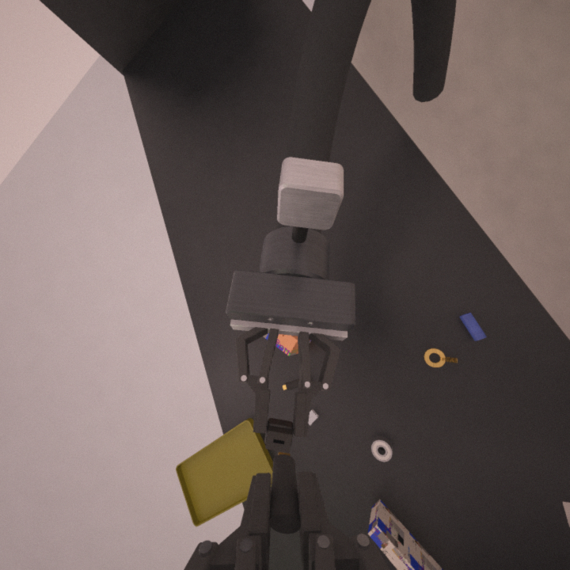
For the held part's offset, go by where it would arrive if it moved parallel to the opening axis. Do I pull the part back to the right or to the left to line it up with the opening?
left
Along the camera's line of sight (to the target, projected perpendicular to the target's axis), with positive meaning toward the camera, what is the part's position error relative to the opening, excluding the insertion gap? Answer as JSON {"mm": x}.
{"mm": -2.6}
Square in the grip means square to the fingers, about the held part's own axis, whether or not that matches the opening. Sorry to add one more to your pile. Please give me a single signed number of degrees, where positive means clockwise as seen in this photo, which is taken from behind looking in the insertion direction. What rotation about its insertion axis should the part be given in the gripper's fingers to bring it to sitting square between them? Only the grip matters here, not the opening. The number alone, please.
-9
